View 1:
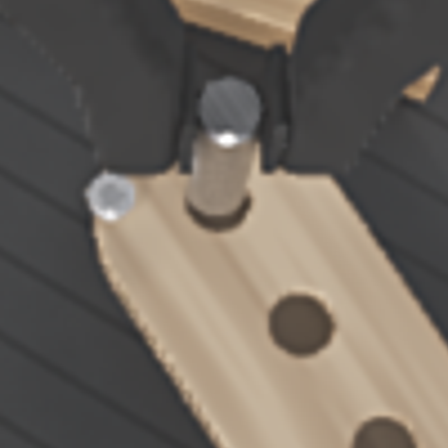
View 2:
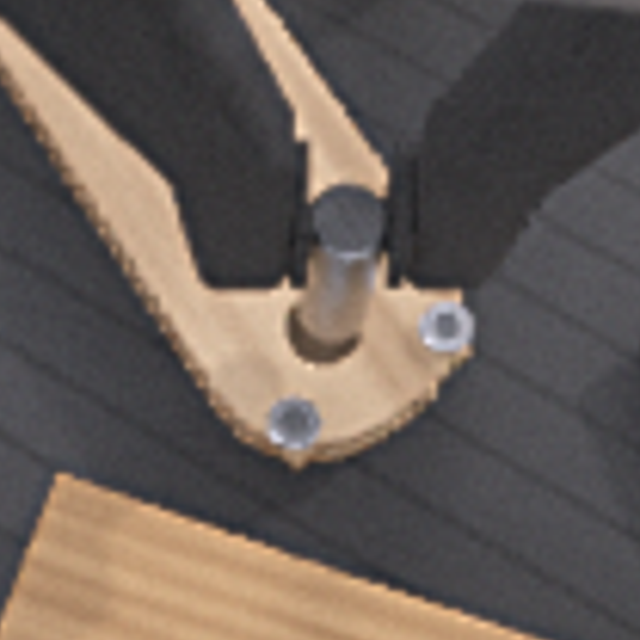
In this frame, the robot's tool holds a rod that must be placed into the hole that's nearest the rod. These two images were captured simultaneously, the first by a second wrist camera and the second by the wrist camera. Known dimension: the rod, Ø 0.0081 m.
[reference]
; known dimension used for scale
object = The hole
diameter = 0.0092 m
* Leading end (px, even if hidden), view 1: (215, 187)
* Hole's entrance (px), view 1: (218, 198)
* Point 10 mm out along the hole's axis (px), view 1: (222, 179)
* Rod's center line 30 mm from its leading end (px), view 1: (229, 113)
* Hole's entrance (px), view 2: (323, 328)
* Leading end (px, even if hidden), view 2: (332, 309)
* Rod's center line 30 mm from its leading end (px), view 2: (348, 224)
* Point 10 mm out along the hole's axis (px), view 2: (327, 302)
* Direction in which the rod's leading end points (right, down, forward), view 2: [0.00, 0.28, 0.96]
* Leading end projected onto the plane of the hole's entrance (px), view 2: (329, 326)
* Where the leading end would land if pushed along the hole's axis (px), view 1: (213, 200)
